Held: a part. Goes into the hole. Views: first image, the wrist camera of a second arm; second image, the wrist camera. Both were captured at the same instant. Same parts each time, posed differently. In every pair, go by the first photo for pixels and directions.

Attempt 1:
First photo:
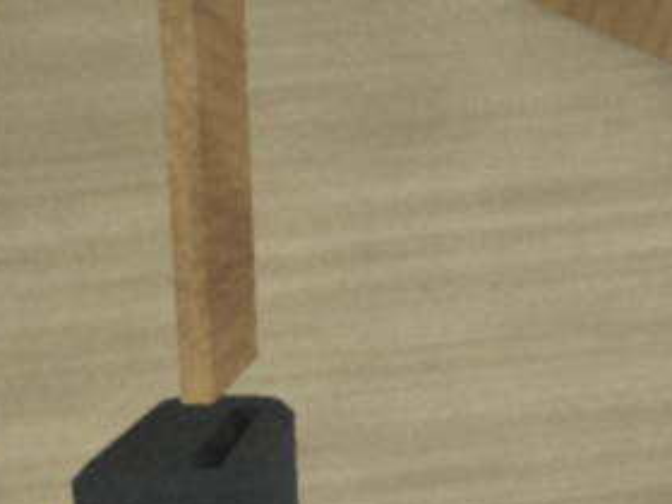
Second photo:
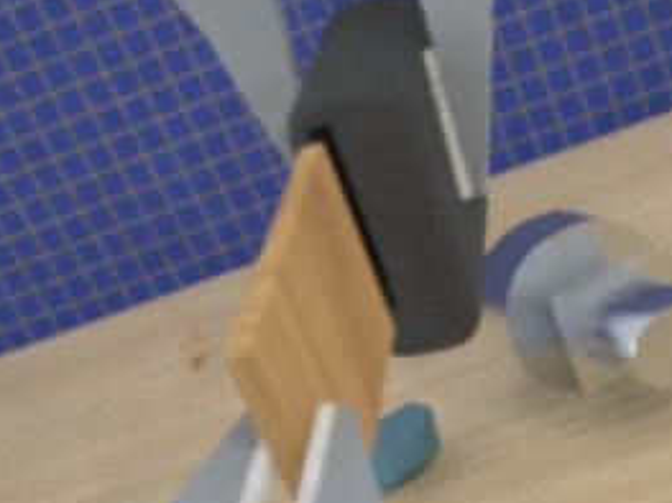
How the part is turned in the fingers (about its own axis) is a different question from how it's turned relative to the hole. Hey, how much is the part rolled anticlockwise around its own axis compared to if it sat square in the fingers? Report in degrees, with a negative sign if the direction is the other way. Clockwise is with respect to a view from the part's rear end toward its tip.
15
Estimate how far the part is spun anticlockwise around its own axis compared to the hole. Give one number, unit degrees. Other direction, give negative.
0
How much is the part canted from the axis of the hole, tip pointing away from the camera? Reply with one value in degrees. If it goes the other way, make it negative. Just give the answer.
0
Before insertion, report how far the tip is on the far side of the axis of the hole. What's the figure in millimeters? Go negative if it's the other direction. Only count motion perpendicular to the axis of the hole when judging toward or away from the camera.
0
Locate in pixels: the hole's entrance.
[227, 433]
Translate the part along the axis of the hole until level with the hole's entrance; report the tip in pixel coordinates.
[227, 433]

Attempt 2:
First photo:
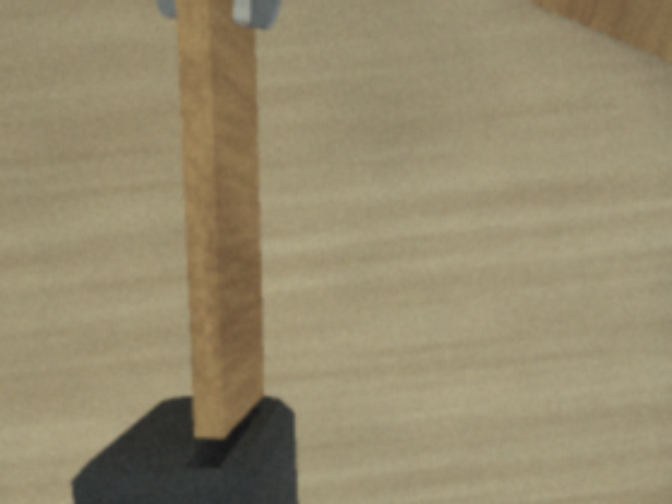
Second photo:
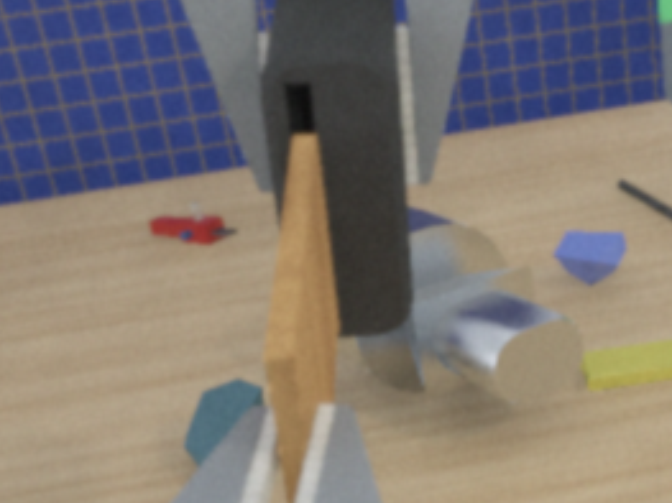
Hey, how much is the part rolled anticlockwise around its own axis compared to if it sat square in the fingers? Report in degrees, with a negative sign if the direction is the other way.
0
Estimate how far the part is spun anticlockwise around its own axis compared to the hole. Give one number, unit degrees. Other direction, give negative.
0
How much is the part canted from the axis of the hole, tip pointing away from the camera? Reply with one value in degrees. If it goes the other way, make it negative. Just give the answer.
-2
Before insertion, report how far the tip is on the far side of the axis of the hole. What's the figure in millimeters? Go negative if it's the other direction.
7
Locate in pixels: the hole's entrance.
[227, 433]
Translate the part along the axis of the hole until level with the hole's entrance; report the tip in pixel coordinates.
[233, 422]

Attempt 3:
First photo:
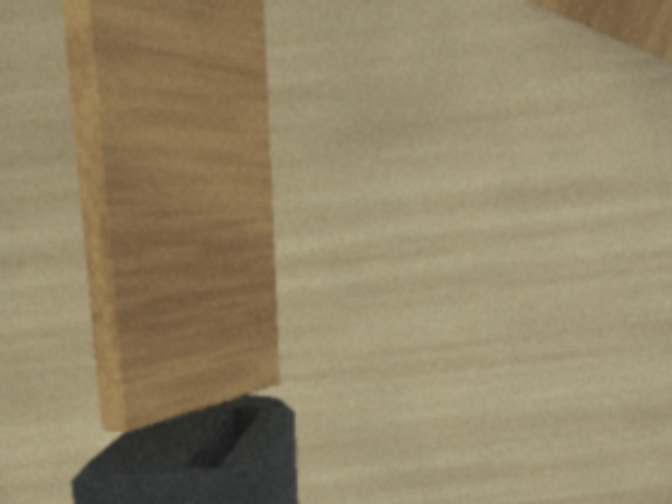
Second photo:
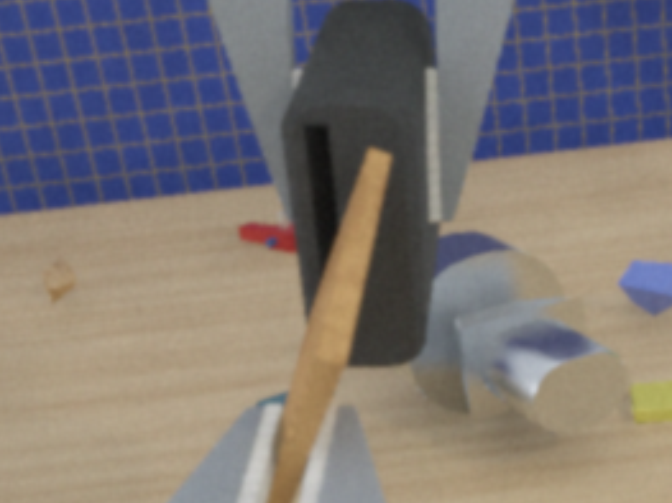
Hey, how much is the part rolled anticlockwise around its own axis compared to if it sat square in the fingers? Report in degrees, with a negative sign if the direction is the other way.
-22
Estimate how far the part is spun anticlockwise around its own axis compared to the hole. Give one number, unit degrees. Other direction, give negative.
-22
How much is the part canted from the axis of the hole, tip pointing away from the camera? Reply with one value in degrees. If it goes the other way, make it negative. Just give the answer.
0
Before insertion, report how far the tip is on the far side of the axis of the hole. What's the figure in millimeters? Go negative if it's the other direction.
2
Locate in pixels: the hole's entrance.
[227, 433]
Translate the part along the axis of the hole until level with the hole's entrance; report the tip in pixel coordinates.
[201, 431]

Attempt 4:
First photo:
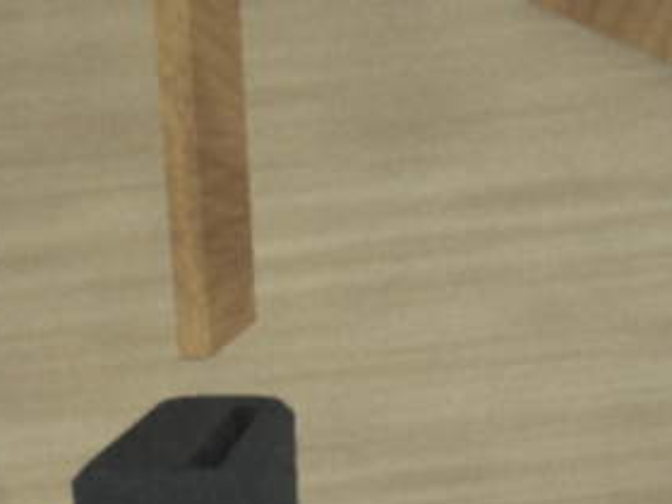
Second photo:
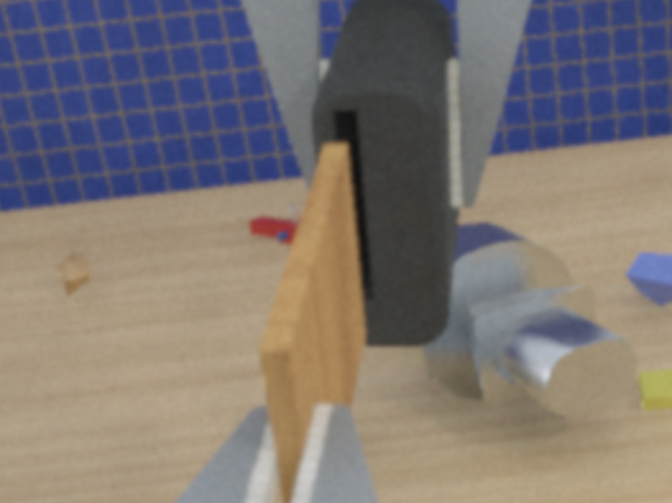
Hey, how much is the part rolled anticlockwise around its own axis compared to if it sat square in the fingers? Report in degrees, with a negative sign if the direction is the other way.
0
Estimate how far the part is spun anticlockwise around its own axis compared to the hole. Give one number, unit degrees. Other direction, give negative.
0
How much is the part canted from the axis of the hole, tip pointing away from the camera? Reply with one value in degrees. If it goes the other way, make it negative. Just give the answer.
0
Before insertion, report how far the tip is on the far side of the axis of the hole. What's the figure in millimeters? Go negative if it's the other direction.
0
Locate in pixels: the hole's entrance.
[227, 433]
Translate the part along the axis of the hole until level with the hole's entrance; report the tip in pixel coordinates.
[227, 433]

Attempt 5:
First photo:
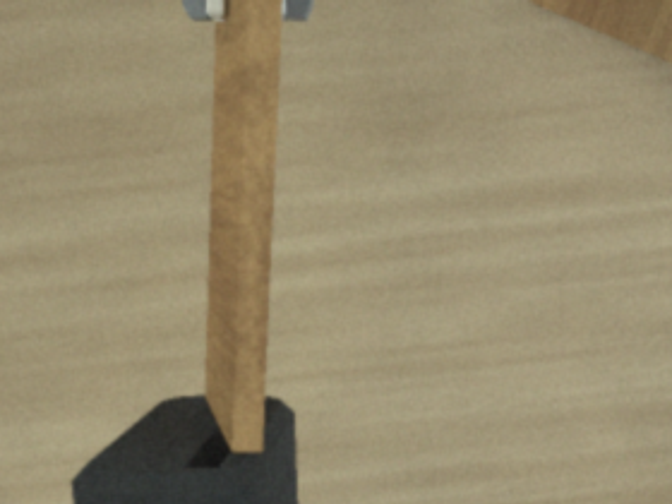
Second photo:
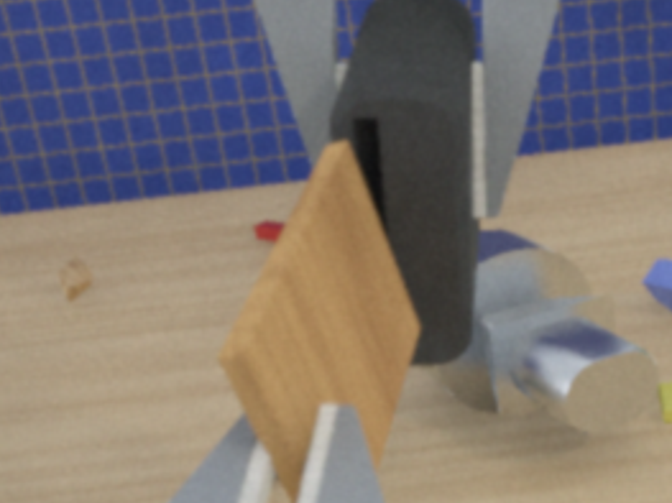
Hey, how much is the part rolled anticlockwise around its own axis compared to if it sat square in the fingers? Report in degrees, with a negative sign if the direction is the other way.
15
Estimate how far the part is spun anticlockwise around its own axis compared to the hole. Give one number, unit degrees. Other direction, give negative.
15
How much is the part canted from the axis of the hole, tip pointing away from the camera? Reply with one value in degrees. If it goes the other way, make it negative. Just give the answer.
0
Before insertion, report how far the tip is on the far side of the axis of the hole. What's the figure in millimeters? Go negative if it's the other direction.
3
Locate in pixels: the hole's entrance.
[227, 433]
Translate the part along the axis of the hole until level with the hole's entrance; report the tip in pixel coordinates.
[230, 429]

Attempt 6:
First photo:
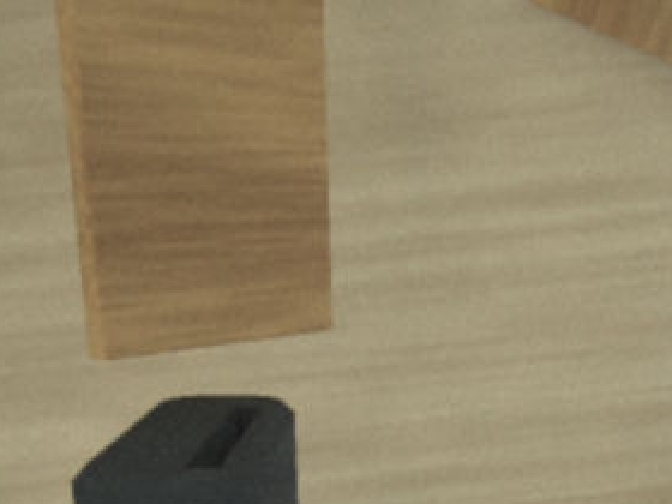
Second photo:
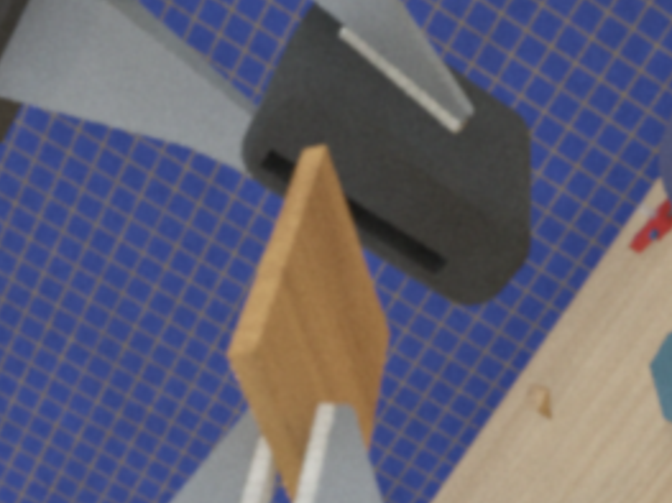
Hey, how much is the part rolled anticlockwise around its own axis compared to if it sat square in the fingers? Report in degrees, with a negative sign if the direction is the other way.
12
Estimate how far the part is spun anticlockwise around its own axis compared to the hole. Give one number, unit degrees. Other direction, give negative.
-41
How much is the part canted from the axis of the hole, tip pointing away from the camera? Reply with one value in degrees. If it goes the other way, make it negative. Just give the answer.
0
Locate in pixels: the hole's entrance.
[227, 433]
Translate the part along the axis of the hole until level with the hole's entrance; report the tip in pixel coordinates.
[226, 433]
